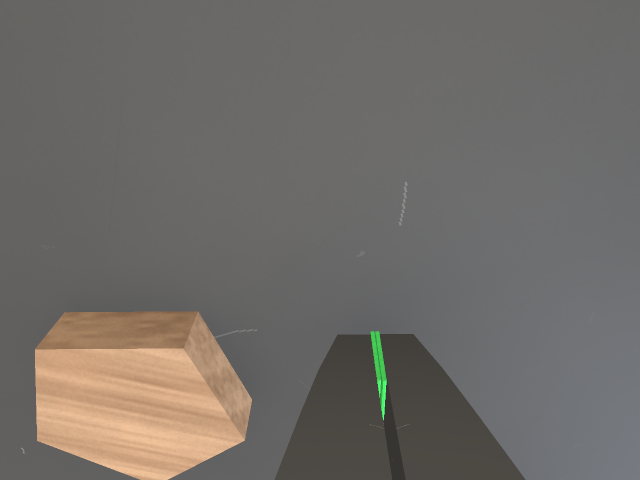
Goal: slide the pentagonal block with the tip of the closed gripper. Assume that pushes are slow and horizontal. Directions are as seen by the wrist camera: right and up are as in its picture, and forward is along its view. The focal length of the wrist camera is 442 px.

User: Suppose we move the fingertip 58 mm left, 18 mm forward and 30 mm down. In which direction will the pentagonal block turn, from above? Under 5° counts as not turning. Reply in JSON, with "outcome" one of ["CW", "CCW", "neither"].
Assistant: {"outcome": "CW"}
